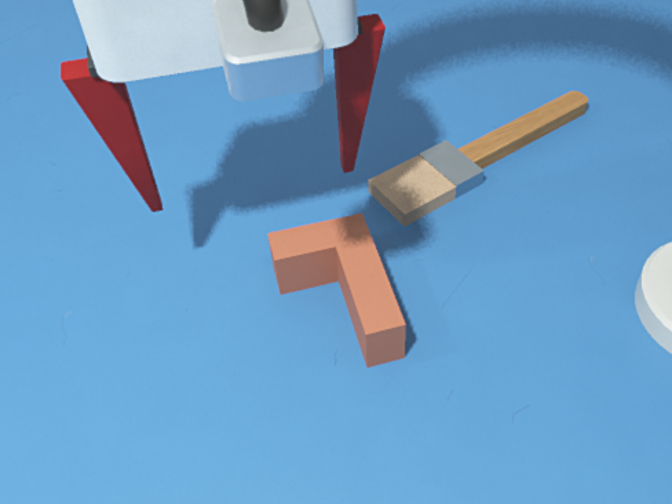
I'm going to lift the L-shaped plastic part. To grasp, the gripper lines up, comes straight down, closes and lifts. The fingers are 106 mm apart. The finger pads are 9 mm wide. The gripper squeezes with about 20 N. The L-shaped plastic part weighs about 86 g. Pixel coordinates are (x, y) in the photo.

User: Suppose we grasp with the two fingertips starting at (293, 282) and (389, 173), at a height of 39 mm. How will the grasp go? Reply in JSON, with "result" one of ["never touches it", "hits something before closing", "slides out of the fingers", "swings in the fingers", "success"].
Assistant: {"result": "never touches it"}
